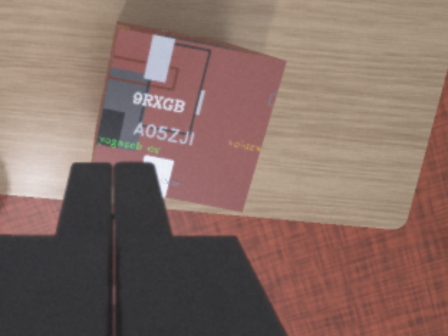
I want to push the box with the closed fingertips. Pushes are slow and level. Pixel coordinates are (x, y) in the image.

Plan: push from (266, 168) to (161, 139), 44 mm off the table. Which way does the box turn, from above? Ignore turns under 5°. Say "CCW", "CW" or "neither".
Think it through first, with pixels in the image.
In the image, it goes mostly left.
The center of mass is at (169, 101).
The push's line passes below the center of mass.
Pushing left, below the center of mass, turns it clockwise.
Answer: CW
